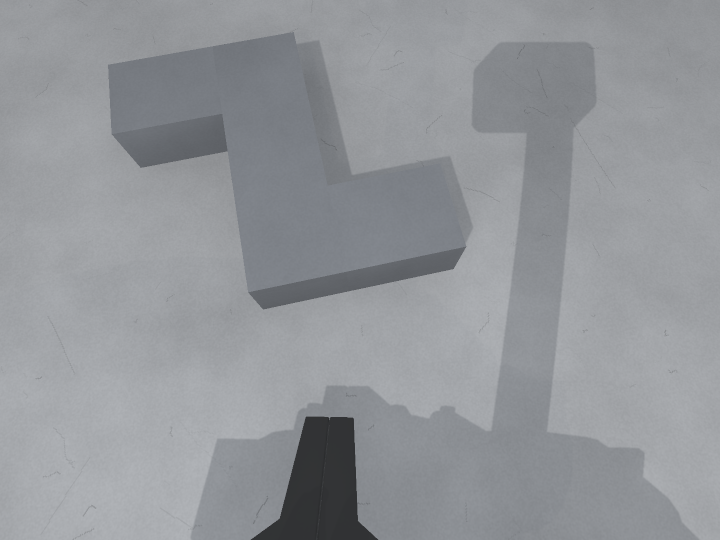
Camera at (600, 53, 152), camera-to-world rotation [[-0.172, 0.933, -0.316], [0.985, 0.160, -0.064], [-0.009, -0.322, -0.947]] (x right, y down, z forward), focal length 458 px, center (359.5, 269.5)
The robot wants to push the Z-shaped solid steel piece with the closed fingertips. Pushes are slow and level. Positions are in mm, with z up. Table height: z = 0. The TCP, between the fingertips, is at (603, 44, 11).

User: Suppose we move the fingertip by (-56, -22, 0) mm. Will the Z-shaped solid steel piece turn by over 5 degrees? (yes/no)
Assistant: no

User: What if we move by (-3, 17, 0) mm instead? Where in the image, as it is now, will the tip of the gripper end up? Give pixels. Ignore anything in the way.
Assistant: (388, 427)

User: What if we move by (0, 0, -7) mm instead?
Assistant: (331, 429)
